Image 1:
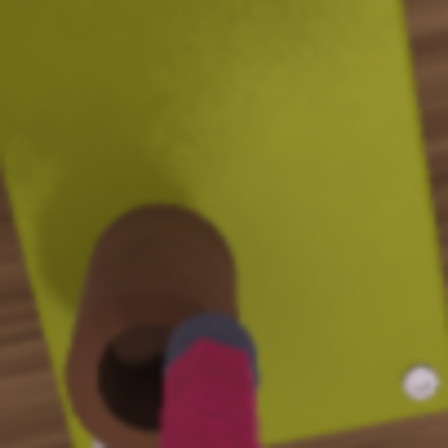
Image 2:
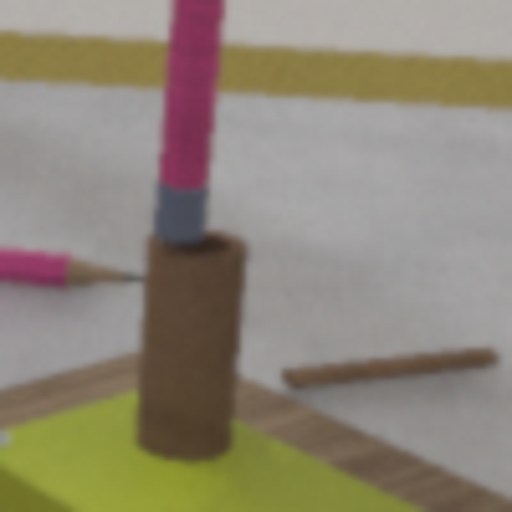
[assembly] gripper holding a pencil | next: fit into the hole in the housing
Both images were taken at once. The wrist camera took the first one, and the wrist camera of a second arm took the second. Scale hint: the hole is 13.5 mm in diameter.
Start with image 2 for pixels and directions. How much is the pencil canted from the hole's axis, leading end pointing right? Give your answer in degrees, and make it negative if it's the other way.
-1

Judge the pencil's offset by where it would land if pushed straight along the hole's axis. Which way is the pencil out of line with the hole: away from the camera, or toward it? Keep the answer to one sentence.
It is out of line toward the camera.

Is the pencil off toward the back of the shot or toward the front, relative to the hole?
Toward the front

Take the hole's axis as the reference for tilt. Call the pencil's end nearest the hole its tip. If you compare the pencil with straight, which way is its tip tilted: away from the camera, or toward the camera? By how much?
Away from the camera, 2 degrees

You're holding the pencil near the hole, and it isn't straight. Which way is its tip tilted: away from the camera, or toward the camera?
away
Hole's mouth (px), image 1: (153, 378)
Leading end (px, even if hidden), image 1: (211, 355)
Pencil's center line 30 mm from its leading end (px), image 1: (211, 433)
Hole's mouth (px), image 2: (197, 243)
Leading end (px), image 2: (178, 236)
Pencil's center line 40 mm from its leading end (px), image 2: (195, 41)
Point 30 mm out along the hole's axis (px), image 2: (207, 101)
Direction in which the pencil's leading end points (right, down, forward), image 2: [-0.05, 0.91, 0.41]
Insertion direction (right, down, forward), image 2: [-0.04, 0.93, 0.38]
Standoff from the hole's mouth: 3.5 mm
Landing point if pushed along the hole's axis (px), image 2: (177, 253)
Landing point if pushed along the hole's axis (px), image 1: (211, 346)
